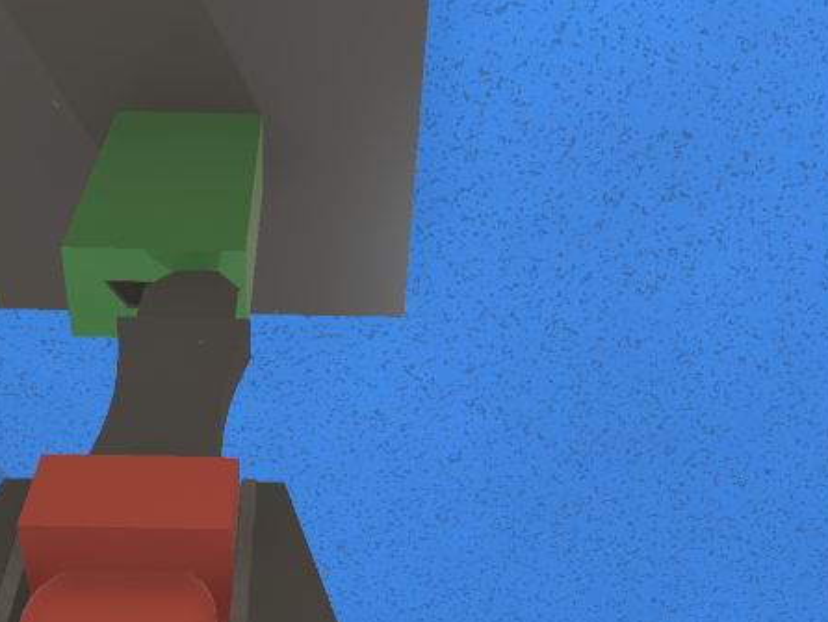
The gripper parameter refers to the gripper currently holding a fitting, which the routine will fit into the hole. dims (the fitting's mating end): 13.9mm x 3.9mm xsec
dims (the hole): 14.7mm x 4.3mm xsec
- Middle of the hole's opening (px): (156, 295)
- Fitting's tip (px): (197, 275)
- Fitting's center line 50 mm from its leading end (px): (146, 522)
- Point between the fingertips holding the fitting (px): (150, 515)
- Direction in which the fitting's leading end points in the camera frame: [0.02, -0.52, 0.86]
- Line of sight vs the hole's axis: 35 degrees

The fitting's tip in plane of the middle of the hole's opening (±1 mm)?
Yes
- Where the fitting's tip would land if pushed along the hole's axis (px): (197, 274)

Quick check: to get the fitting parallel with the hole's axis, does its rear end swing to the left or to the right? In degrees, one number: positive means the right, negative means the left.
0

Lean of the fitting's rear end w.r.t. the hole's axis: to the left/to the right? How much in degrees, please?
0 degrees

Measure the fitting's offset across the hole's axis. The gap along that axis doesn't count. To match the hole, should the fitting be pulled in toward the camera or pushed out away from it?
Pushed out

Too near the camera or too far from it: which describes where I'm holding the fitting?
Too near the camera.
